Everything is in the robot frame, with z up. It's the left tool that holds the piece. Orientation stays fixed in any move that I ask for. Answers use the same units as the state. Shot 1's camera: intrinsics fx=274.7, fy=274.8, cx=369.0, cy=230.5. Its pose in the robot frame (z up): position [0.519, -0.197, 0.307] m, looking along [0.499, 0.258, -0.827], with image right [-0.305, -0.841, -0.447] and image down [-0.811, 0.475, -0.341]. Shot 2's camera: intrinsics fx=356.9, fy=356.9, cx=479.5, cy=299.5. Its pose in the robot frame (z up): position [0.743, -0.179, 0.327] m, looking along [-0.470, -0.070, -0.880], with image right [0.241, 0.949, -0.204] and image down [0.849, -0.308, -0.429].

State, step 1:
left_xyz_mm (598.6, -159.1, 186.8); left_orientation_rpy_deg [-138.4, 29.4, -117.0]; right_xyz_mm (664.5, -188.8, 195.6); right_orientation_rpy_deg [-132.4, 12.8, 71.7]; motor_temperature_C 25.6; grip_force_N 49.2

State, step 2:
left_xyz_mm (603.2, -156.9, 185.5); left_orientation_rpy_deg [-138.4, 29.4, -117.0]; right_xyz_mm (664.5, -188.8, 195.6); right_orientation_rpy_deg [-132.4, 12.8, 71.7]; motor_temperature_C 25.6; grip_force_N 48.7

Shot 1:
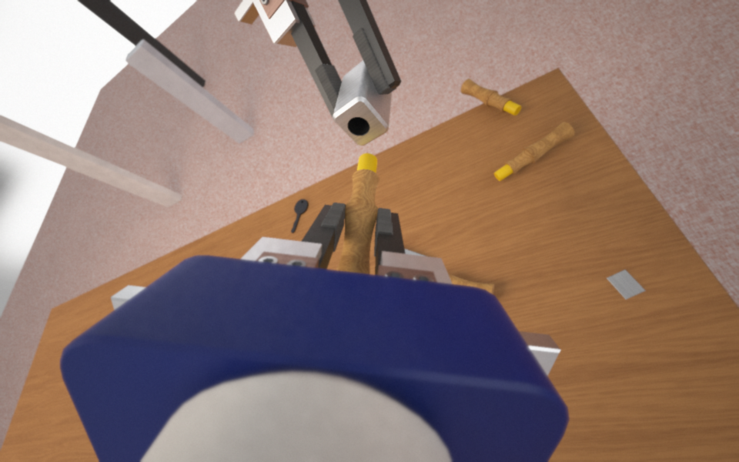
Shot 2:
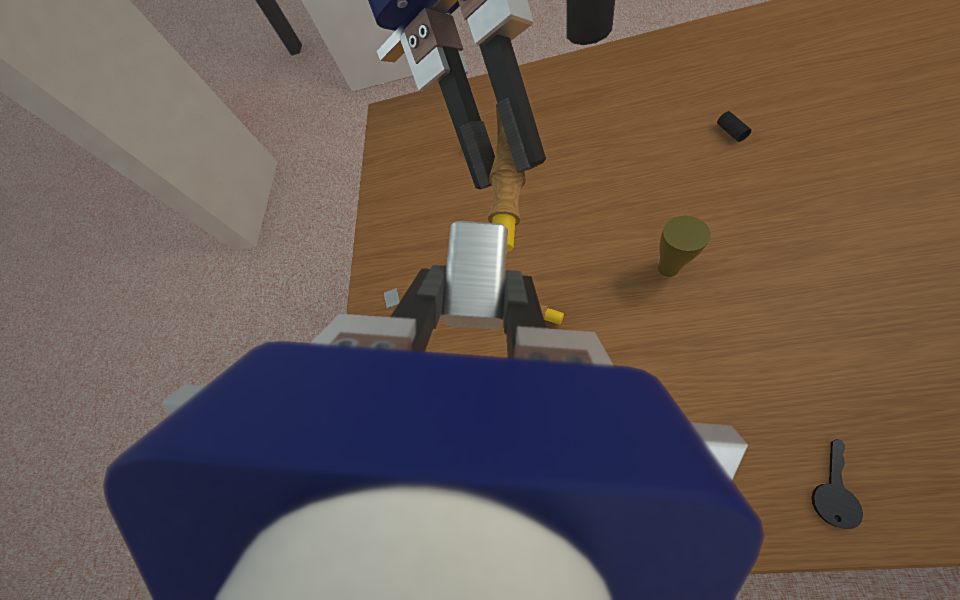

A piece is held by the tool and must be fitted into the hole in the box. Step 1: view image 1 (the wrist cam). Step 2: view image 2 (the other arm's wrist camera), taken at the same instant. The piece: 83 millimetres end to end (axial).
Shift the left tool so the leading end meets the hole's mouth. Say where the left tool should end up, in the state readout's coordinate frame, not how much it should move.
(608.2, -163.4, 206.4)

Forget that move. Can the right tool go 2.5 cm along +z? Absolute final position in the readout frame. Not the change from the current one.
(664.5, -188.8, 220.6)
